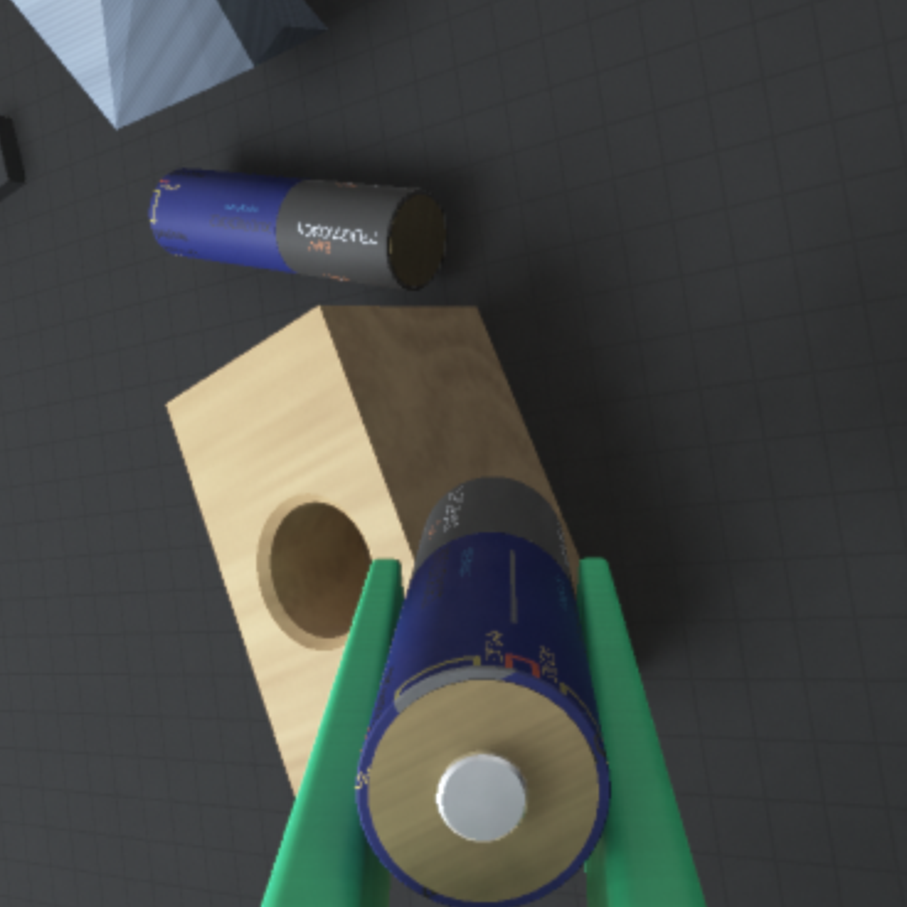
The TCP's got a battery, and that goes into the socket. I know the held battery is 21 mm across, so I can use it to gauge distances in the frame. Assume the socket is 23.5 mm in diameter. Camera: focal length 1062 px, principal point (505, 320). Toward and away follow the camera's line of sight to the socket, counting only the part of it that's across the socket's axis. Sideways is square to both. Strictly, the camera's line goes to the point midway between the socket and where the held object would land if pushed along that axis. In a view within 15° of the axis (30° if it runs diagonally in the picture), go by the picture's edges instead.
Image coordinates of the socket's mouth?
(313, 571)
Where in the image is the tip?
(493, 545)
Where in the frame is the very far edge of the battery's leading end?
(429, 576)
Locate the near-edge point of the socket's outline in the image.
(363, 555)
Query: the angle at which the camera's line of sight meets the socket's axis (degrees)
43
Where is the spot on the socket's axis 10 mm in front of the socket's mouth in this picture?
(272, 584)
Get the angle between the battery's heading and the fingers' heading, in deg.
36
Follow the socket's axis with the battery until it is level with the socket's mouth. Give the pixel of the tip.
(511, 539)
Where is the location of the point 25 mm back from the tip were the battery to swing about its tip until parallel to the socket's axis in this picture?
(388, 582)
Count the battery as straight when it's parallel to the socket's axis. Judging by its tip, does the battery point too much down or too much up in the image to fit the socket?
up
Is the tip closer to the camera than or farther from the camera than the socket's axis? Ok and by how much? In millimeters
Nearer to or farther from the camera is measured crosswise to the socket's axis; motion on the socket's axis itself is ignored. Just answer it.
40.6 mm closer
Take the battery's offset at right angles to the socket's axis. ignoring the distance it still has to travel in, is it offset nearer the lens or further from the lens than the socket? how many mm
nearer the lens, 40.6 mm
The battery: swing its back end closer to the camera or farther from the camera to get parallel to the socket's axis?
farther
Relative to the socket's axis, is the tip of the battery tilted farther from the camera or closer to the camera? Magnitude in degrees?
28 degrees farther
